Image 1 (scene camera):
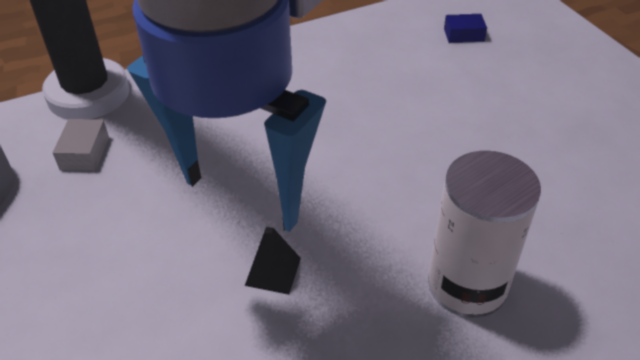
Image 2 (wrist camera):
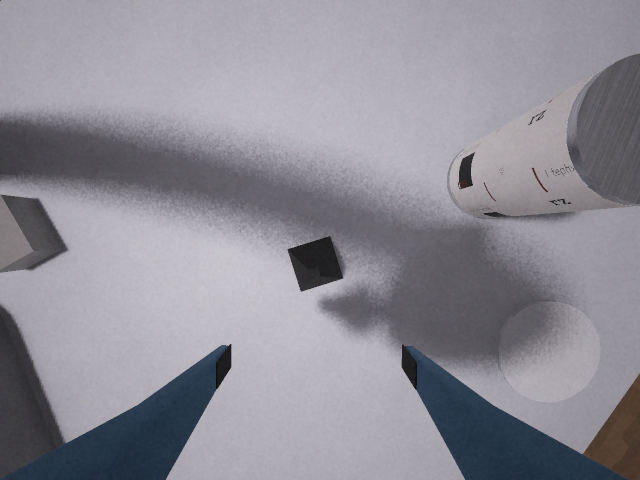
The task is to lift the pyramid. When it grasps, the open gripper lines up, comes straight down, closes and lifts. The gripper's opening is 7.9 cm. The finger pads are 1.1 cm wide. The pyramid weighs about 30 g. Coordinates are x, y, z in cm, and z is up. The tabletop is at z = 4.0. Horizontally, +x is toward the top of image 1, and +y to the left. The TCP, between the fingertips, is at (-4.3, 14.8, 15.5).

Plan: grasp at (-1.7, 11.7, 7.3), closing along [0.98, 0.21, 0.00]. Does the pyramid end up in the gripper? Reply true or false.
false
